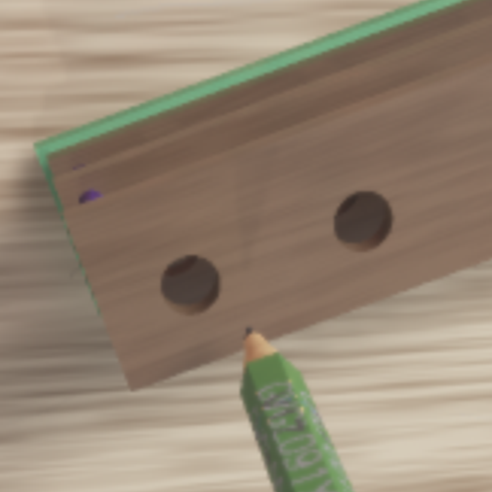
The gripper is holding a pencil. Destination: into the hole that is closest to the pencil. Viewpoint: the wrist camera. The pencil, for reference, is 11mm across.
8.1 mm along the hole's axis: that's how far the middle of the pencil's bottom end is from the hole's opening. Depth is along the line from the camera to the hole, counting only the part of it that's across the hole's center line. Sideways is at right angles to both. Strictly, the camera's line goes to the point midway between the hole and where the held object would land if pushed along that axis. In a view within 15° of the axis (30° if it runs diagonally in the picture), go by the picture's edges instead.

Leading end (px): [248, 329]
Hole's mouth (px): [190, 285]
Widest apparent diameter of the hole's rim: 61 px
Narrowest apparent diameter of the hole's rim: 59 px
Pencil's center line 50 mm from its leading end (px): [296, 448]
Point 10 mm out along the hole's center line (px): [199, 303]
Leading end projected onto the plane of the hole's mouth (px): [240, 314]

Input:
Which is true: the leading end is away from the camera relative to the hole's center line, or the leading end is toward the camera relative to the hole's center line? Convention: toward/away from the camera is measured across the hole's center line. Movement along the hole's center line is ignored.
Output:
Away

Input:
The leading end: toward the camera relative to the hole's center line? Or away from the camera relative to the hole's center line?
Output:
Away

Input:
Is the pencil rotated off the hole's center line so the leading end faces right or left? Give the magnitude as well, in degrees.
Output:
Right, 3 deg
